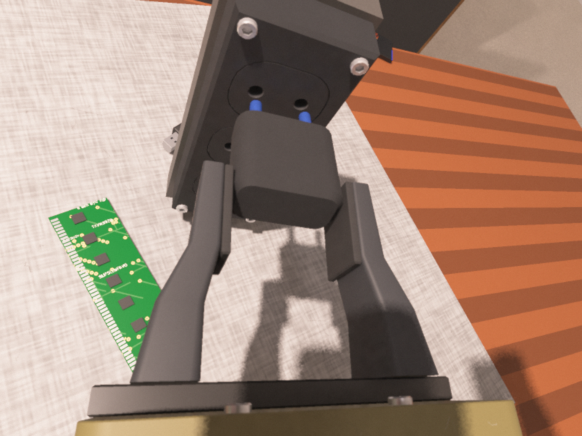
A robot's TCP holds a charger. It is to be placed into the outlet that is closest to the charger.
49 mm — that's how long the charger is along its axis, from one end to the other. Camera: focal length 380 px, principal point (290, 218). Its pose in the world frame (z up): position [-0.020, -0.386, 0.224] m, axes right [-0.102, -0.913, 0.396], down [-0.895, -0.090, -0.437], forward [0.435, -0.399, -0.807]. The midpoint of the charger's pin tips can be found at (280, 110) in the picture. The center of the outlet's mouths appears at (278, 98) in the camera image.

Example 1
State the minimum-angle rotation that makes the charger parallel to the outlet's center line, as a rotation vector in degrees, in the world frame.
[-1, -11, 5]

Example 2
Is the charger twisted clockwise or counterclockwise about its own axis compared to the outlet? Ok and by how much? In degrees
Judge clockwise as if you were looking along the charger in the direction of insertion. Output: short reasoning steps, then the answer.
Across its tip, its midline runs from (250, 103) to (309, 117)
Matched to the outlet, that would run from (251, 100) to (308, 119)
So it's rolled about 5° counterclockwise
=> 5° counterclockwise

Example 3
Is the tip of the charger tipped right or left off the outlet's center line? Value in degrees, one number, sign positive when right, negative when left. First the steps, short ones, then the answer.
Tip at (280, 110)
30 mm back along its center line: (283, 164)
If it were straight, that would be at (283, 176)
The difference has a component of 0.1 px left
At about 2.99 px/mm, that's 0.1 / 2.99 = 0.0 mm
Its tail end leans asin(0.0 / 30) = 0° that way
=> 0

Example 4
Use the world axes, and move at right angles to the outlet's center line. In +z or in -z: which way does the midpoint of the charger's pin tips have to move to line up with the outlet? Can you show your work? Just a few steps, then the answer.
Move right ≈ -0.5 mm, along [-0.05, -0.91, 0.40]
Move away from the camera ≈ 1.8 mm, along [-0.02, -0.40, -0.91]
z: -0.5 × 0.4 + 1.8 × -0.91 = -1.8 mm
=> -z

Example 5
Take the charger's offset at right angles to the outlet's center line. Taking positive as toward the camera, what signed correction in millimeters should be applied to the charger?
-1.8 mm

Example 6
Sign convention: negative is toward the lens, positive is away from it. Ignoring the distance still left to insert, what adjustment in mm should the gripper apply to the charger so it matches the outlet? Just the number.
1.8

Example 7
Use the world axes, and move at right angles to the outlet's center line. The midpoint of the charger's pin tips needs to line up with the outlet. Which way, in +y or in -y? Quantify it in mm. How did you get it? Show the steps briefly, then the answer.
Move right ≈ -0.5 mm, along [-0.05, -0.91, 0.40]
Move away from the camera ≈ 1.8 mm, along [-0.02, -0.40, -0.91]
y: -0.5 × -0.91 + 1.8 × -0.4 = -0.3 mm
=> 0.3 mm -y

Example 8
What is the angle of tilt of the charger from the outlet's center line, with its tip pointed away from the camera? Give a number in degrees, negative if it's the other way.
12

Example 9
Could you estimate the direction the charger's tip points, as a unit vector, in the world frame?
[0.97, -0.14, -0.19]
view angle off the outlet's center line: 45°
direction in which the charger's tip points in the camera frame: [-0.05, -0.78, 0.63]
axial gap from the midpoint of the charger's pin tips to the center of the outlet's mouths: 7.8 mm
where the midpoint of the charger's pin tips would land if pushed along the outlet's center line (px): (279, 94)
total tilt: 12°
